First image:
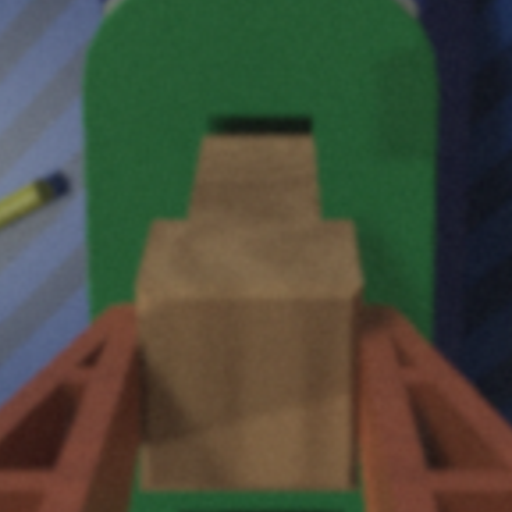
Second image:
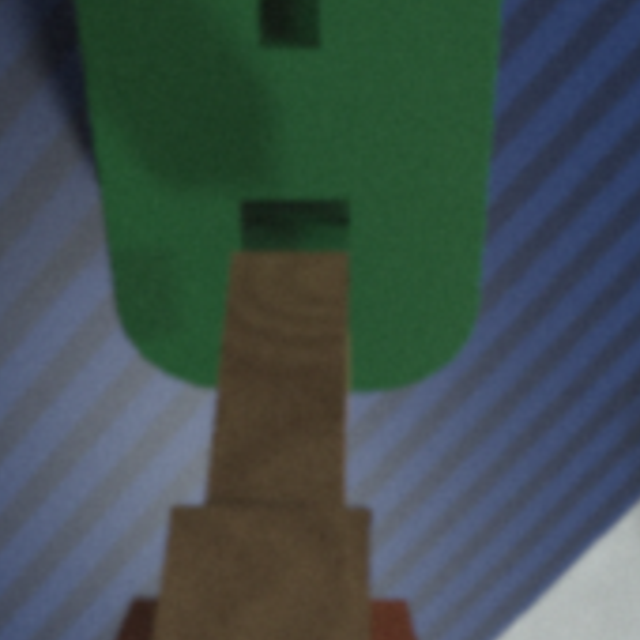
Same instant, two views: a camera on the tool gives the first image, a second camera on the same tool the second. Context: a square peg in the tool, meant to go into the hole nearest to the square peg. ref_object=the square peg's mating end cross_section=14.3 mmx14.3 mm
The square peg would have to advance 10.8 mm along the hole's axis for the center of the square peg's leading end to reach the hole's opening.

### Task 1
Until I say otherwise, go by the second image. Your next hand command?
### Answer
It's lined up and straight, so push it straight in.
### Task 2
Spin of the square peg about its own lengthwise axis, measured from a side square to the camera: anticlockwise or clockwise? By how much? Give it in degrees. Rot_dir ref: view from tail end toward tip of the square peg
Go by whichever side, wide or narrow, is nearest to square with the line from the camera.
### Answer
Anticlockwise, 4 deg
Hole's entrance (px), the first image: (260, 165)
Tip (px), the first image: (258, 188)
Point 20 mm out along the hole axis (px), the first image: (257, 209)
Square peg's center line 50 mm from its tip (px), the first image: (252, 333)
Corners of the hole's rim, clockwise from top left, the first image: (207, 115), (312, 115), (312, 215), (208, 215)
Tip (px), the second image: (292, 296)
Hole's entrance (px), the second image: (294, 244)
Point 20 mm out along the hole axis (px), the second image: (288, 345)
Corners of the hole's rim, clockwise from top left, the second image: (236, 198), (350, 199), (350, 288), (241, 288)
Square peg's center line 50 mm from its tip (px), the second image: (271, 610)
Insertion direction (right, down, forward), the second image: [0.01, -0.67, 0.74]
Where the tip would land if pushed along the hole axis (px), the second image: (295, 244)
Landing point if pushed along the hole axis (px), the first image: (259, 166)
